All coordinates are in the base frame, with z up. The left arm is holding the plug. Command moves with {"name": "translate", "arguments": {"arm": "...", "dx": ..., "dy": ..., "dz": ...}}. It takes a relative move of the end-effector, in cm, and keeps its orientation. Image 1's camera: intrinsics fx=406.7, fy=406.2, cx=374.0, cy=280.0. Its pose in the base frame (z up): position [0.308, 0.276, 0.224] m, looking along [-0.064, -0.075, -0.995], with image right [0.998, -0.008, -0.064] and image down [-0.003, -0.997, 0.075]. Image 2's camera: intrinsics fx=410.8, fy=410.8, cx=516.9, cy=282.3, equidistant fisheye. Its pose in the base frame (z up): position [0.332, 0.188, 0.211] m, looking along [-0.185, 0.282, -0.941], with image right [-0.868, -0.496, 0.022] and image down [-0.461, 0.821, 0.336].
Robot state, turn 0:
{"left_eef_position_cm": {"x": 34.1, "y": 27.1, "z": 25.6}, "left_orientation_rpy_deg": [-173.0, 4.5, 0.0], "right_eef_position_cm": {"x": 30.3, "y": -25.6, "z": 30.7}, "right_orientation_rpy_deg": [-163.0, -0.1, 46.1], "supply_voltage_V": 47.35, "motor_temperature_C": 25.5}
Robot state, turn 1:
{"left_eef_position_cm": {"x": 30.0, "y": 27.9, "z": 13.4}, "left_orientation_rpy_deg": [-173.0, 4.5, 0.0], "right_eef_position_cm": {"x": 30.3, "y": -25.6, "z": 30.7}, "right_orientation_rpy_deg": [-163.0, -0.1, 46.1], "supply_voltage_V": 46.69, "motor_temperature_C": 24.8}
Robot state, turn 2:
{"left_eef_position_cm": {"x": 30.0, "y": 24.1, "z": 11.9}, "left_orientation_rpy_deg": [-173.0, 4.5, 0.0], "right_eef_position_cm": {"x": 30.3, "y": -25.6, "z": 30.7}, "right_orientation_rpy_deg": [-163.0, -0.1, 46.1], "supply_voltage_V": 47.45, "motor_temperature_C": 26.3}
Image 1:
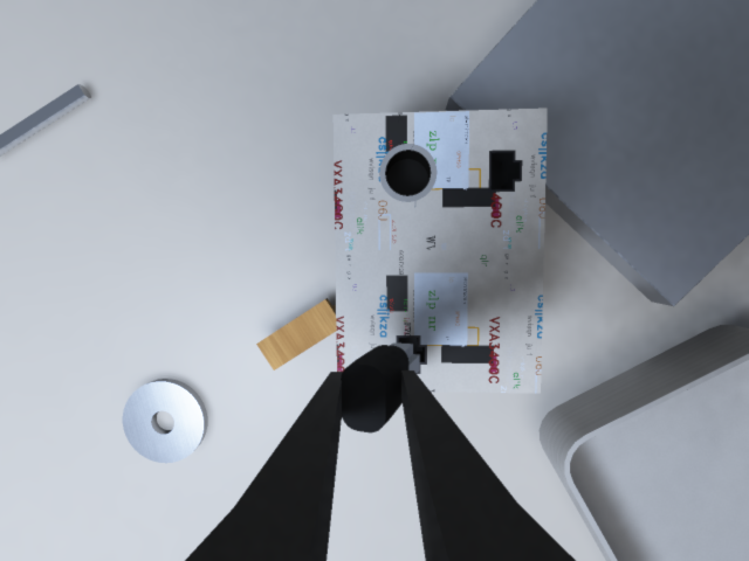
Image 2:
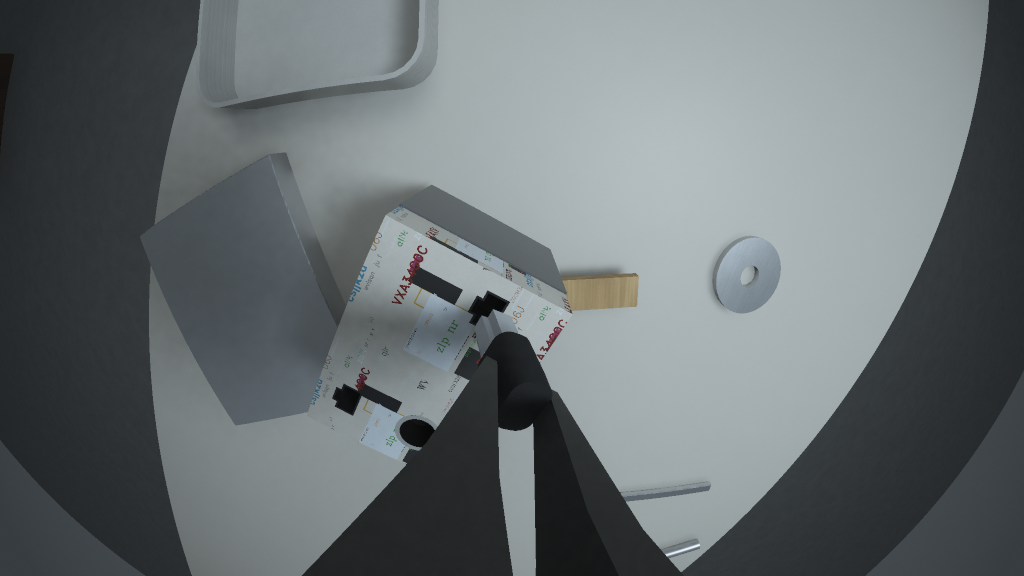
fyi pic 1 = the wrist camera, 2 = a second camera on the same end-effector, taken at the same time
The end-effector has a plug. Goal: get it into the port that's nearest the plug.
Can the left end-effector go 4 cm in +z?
{"name": "translate", "arguments": {"arm": "left", "dx": 0.0, "dy": 0.0, "dz": 4.0}}
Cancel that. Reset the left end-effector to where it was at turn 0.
{"name": "translate", "arguments": {"arm": "left", "dx": 4.1, "dy": 3.0, "dz": 13.7}}
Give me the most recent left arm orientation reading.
[-173.0, 4.5, 0.0]
